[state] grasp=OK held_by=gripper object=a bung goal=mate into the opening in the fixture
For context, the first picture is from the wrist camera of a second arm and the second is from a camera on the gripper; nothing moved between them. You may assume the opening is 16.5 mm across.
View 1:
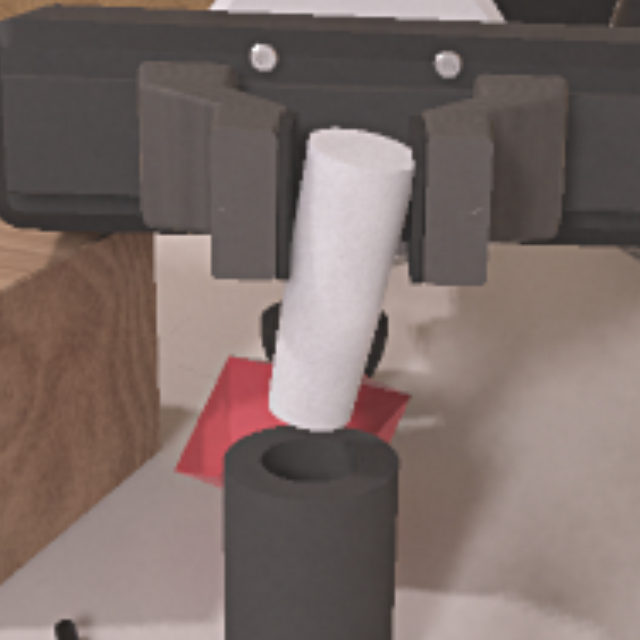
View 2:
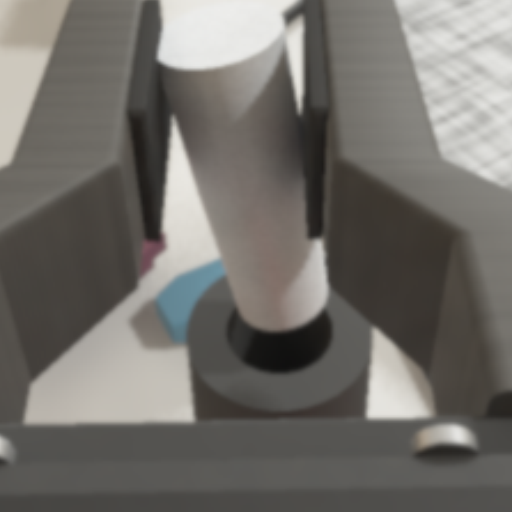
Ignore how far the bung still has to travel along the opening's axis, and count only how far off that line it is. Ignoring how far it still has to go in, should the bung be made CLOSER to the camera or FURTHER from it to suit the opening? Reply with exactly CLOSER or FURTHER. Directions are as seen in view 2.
FURTHER
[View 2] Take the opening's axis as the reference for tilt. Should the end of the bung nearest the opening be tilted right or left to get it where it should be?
left
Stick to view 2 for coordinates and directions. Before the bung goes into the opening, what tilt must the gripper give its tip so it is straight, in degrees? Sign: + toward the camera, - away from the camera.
-5°
